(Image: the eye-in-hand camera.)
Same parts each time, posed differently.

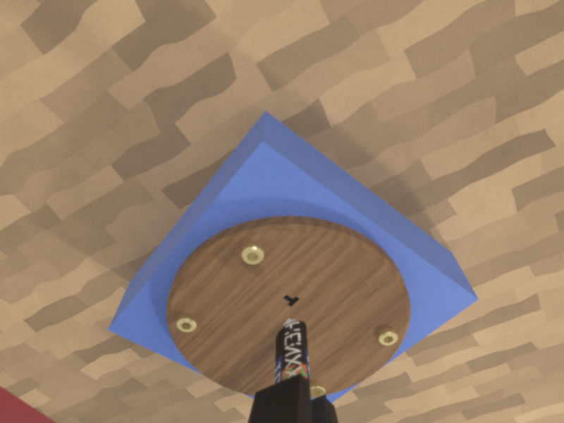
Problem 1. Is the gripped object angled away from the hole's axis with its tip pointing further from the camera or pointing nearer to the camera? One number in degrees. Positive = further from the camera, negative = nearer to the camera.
0
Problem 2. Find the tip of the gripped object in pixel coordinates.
(290, 320)
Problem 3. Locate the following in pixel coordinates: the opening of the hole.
(290, 299)
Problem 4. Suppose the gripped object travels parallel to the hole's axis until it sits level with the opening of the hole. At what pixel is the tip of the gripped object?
(290, 299)

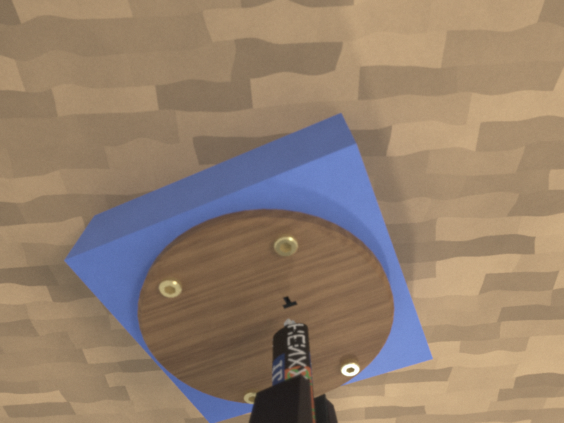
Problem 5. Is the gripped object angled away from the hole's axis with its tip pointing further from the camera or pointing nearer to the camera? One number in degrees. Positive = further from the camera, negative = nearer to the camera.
0
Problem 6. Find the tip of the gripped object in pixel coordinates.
(289, 320)
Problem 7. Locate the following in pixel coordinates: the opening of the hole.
(288, 301)
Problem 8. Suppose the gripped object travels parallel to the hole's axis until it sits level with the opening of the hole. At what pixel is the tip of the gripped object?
(289, 310)

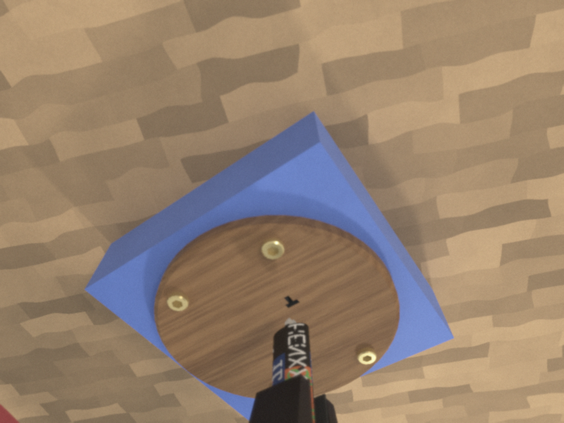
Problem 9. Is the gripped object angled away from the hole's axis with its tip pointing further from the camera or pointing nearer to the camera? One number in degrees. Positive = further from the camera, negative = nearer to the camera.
0
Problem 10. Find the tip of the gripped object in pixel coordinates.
(290, 320)
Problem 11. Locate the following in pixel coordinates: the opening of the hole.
(290, 300)
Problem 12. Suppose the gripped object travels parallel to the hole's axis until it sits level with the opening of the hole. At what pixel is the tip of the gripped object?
(290, 300)

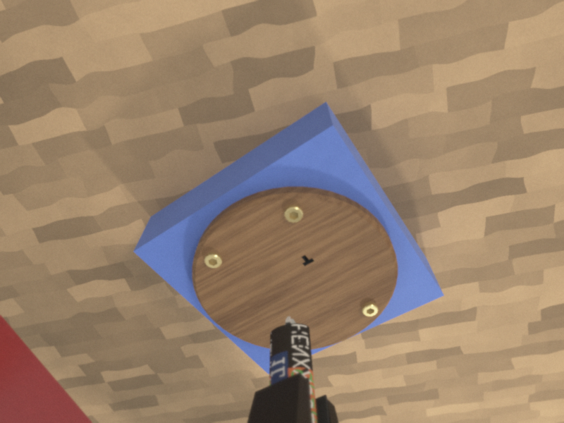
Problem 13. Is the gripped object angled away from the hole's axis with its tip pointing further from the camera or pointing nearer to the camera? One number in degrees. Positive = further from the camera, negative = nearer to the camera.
-1
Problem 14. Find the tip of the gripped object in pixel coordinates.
(289, 318)
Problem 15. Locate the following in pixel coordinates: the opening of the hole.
(306, 259)
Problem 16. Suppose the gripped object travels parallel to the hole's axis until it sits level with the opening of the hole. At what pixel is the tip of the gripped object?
(287, 246)

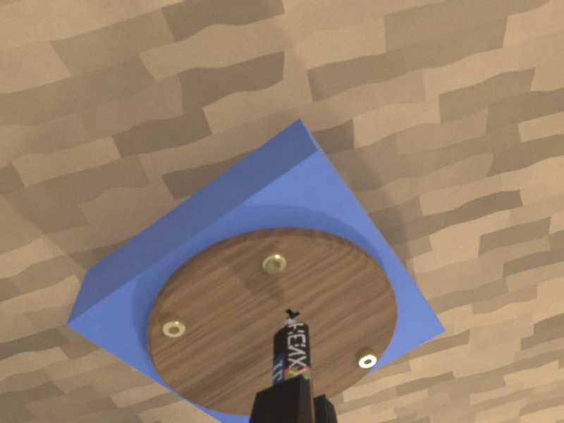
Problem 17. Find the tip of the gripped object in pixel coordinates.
(290, 320)
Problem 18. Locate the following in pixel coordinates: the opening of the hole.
(290, 313)
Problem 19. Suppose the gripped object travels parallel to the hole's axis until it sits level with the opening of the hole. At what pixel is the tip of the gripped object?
(288, 311)

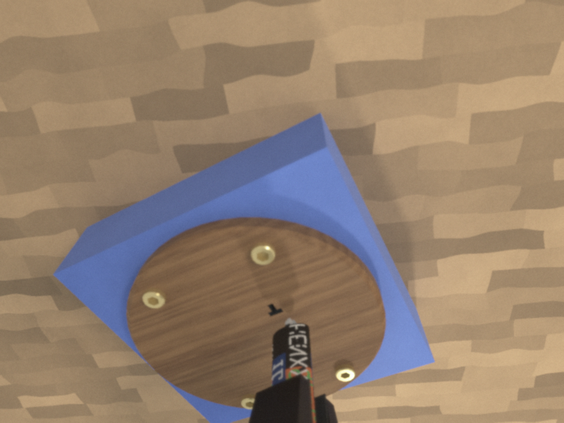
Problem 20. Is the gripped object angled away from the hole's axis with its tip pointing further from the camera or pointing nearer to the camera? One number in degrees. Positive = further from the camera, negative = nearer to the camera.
+1
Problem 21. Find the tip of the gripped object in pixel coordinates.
(290, 320)
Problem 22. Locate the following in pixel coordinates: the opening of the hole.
(273, 309)
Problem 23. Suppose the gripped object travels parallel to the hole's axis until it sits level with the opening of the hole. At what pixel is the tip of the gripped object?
(290, 316)

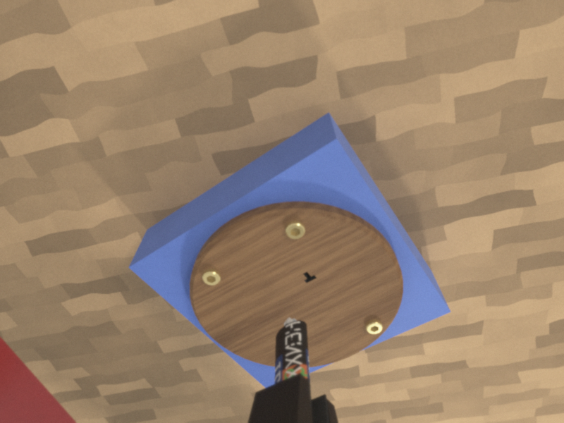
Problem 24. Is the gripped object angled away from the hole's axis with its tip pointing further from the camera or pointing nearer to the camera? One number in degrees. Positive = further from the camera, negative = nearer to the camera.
-1
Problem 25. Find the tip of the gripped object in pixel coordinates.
(290, 319)
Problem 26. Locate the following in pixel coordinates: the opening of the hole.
(308, 276)
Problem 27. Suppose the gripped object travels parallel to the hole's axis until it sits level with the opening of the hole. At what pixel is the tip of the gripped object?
(289, 260)

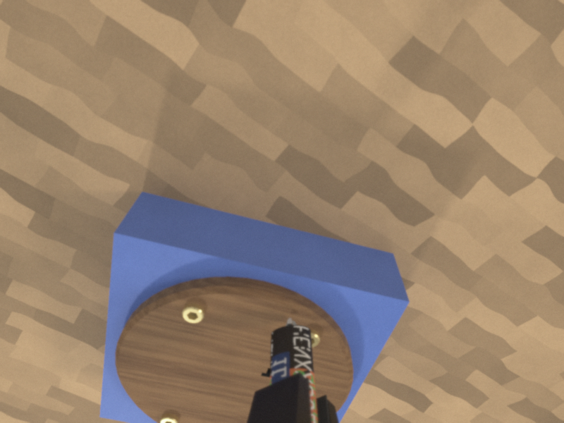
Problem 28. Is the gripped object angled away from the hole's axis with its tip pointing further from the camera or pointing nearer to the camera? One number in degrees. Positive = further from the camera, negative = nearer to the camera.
-1
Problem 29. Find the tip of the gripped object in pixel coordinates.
(290, 320)
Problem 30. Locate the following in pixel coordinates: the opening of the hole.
(268, 372)
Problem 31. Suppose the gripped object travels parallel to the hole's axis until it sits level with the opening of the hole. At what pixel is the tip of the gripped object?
(290, 316)
